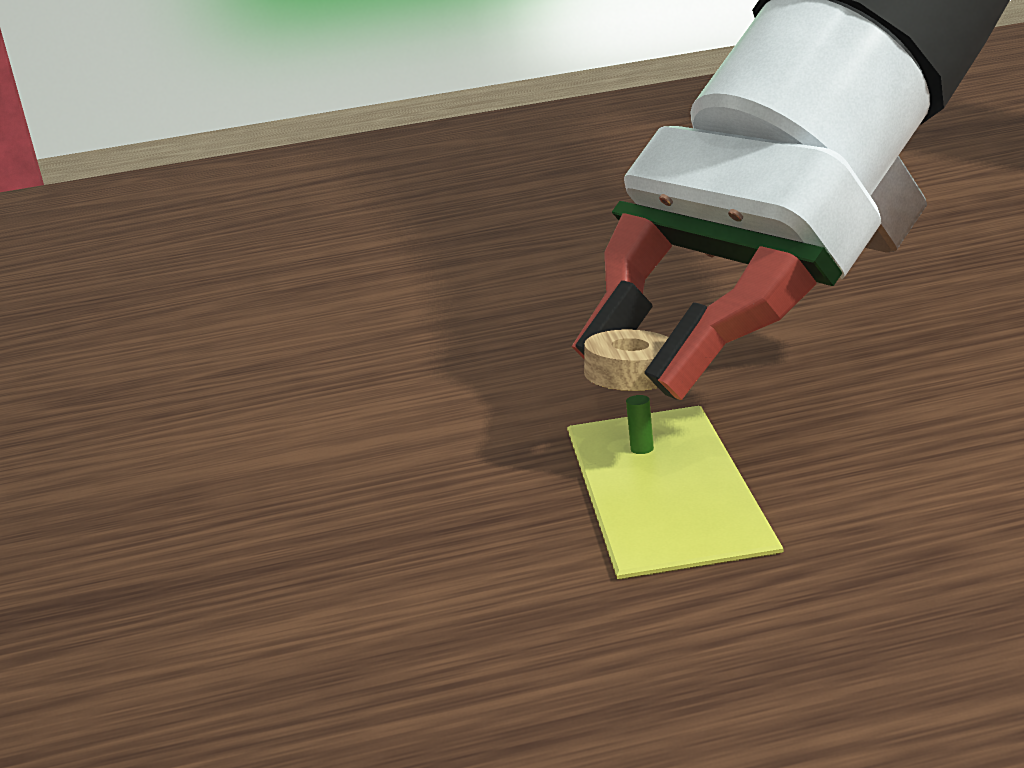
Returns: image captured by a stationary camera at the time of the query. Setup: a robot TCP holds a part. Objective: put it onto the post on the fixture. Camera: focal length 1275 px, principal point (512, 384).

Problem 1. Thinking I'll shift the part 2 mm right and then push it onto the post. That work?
No. Tilt the part's tail end 7 degrees left and 3 degrees closer to the camera, pivoting on its bottom. Then make that move, and guide it straight on.
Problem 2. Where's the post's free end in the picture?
(637, 400)
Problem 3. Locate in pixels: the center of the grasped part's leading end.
(629, 374)
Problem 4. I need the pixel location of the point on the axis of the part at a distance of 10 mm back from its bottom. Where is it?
(630, 346)
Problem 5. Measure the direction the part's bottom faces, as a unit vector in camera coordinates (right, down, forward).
[0.01, 0.93, 0.37]
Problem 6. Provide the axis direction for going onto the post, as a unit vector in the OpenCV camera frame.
[0.12, 0.91, 0.40]
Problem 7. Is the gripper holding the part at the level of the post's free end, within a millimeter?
no
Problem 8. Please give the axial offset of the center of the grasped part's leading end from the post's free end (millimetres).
10
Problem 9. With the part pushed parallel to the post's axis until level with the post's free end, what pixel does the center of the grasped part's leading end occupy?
(632, 400)
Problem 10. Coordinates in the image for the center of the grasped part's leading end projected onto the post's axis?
(635, 373)
